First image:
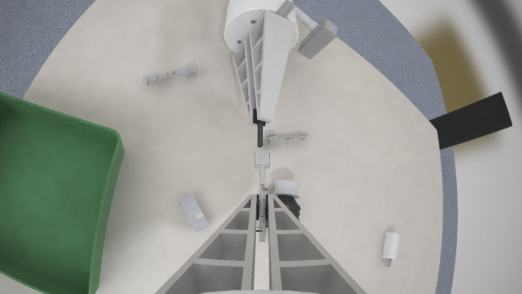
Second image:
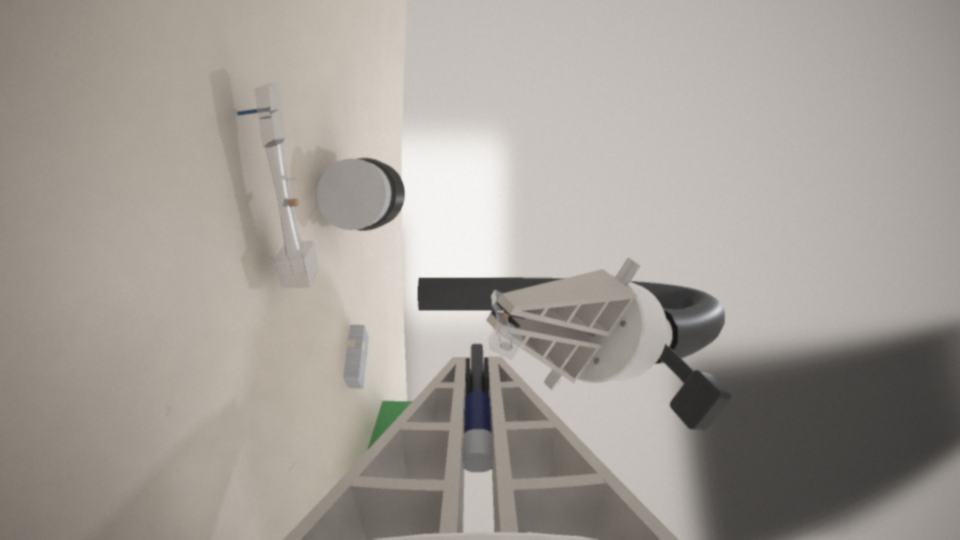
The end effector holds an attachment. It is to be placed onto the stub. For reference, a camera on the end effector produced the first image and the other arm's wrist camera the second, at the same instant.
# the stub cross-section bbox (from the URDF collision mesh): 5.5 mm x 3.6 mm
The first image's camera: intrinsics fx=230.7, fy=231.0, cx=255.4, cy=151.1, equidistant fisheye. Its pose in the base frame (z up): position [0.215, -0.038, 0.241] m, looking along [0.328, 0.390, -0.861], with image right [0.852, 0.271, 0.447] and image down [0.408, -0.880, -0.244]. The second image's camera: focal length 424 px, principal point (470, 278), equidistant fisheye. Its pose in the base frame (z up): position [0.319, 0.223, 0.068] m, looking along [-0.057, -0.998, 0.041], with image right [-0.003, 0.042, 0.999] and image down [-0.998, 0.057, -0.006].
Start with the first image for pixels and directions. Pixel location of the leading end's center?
(262, 152)
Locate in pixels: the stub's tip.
(260, 146)
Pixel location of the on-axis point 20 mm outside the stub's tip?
(259, 170)
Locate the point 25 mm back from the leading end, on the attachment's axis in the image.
(262, 185)
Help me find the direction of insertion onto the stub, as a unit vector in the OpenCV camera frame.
[0.01, -0.94, 0.33]
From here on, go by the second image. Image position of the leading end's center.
(506, 346)
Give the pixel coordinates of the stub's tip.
(476, 346)
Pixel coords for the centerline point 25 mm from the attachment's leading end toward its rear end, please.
(503, 323)
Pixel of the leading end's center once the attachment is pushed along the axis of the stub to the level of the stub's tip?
(507, 357)
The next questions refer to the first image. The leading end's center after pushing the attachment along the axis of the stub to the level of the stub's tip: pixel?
(262, 140)
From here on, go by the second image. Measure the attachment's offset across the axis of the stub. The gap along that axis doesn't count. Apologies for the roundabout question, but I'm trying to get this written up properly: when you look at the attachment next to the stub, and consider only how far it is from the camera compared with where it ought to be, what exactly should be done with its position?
Move it closer to the camera
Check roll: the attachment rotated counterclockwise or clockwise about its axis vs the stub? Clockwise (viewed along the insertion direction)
counterclockwise
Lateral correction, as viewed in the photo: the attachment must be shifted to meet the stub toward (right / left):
Left
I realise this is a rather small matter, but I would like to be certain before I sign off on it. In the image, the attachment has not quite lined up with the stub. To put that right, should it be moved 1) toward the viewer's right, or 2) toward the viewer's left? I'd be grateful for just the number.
2
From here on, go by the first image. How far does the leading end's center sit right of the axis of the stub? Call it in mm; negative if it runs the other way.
2
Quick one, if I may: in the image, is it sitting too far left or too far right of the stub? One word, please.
right
